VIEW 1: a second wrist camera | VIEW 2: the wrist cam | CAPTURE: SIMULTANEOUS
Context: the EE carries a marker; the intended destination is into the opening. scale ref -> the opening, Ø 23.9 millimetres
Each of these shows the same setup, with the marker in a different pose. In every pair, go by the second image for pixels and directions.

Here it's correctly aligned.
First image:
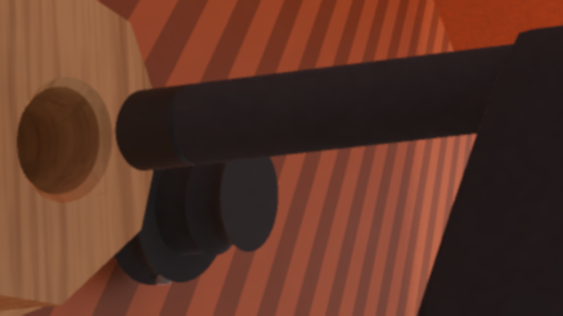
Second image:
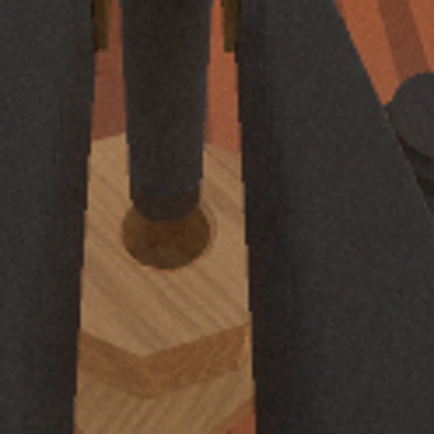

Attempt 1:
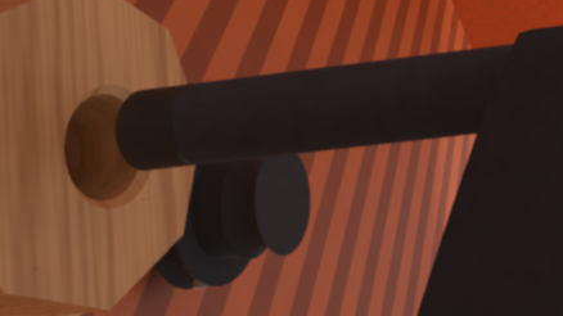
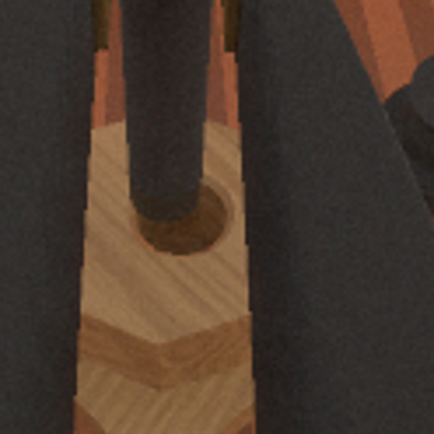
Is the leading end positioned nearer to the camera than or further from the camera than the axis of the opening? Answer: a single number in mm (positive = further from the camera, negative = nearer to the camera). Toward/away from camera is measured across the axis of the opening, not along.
0
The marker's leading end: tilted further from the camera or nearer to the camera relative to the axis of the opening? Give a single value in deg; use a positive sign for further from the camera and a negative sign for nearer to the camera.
0

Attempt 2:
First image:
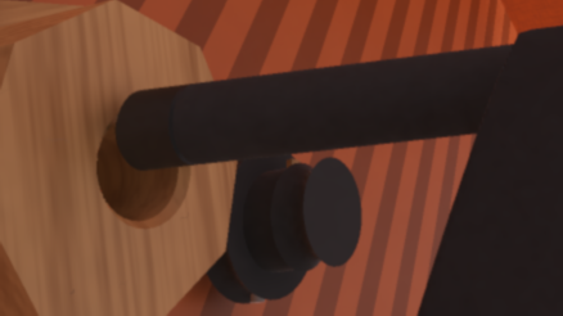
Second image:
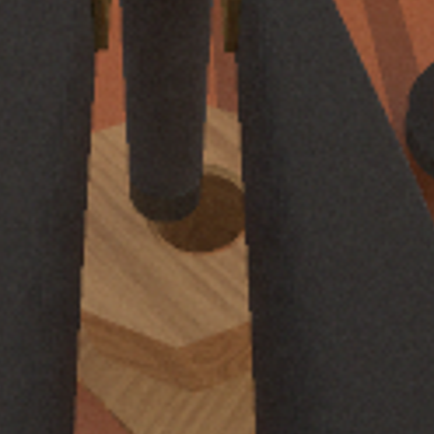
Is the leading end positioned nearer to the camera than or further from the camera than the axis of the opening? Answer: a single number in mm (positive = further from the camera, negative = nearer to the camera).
+4

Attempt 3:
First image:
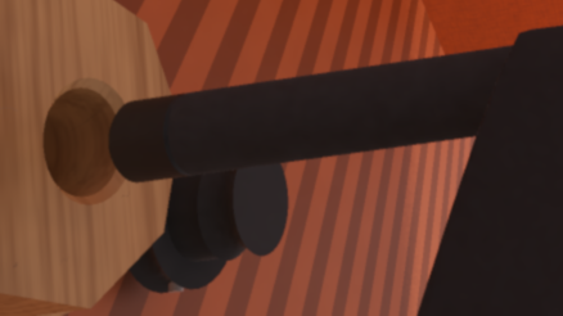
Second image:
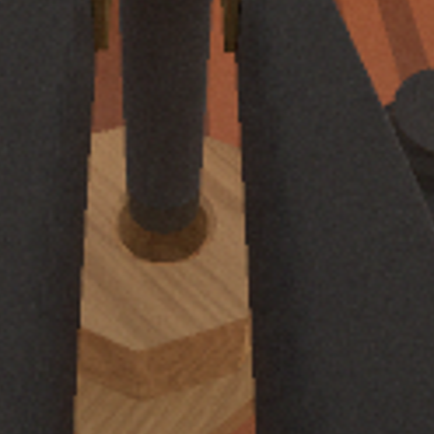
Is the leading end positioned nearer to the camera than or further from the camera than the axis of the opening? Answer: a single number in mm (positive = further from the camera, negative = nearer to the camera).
-2
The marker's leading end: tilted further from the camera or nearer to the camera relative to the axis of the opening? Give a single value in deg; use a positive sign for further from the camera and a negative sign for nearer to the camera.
0

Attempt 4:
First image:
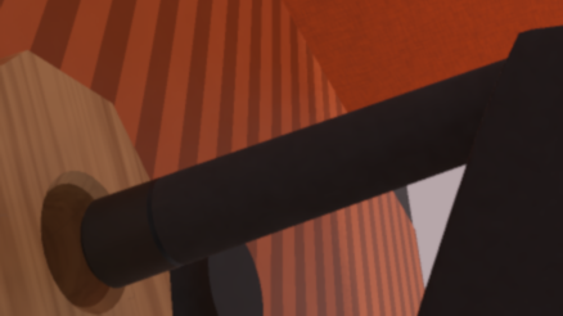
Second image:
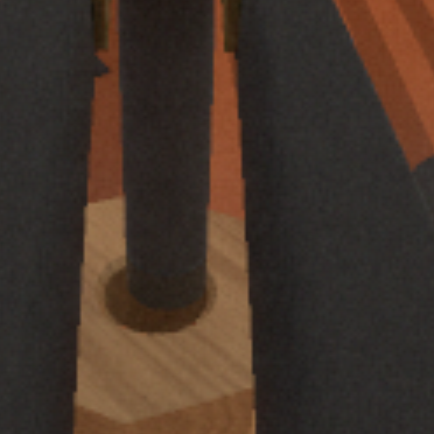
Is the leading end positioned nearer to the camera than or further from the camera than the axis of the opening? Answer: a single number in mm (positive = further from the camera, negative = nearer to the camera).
0
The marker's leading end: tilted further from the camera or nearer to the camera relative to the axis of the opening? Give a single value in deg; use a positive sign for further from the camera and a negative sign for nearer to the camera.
0
